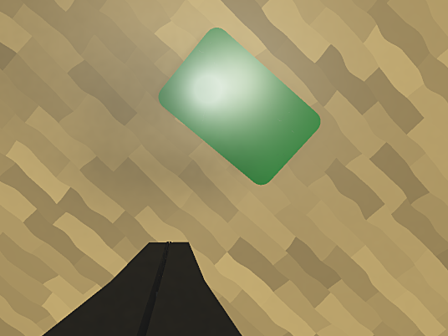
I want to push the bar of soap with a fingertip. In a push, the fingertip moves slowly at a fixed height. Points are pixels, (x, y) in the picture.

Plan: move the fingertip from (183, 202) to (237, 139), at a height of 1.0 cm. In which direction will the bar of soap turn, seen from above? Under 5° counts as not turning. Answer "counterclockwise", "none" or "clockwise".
counterclockwise
